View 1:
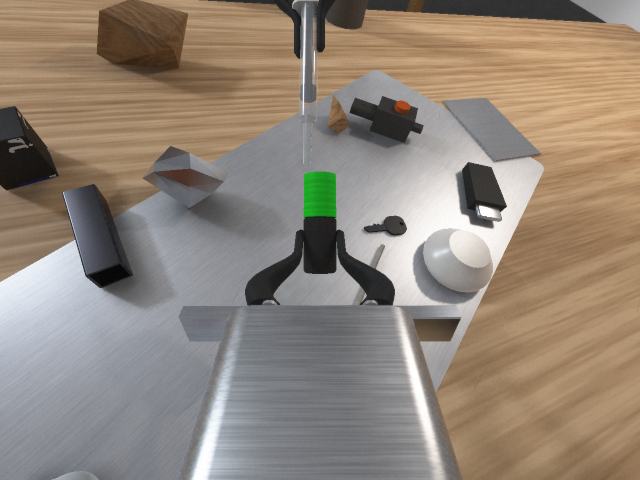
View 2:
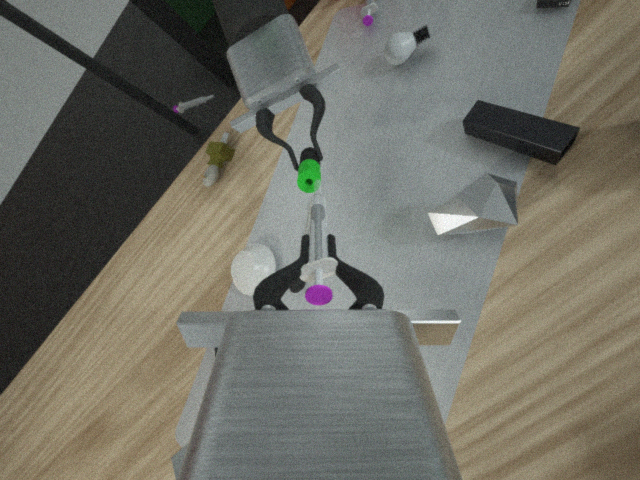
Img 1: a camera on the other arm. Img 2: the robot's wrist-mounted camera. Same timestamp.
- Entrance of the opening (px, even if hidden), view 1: (320,175)
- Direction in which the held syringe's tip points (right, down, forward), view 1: [-0.02, 1.00, -0.05]
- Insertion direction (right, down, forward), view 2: [-0.01, -0.59, 0.81]
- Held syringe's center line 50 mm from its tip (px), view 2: (318,223)
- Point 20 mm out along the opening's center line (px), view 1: (320,138)
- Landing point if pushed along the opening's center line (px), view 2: (317,178)
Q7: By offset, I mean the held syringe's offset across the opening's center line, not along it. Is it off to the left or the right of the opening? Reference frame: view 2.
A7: right
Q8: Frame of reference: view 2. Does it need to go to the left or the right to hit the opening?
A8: left
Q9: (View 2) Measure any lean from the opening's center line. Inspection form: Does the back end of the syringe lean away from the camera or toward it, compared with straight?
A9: The back end leans 2° away from the camera.
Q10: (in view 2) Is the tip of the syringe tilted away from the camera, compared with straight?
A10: No
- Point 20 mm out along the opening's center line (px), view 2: (308,195)
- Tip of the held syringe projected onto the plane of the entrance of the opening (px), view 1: (306,175)
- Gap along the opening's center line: 6.3 mm
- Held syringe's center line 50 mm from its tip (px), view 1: (308,73)
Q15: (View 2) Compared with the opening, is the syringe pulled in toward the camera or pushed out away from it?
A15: Pulled in
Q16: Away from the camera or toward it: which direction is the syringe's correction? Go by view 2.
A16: Away from the camera.
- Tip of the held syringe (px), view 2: (317,182)
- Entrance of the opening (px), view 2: (309,182)
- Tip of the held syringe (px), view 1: (306,163)
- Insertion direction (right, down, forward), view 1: [0.00, 1.00, -0.01]
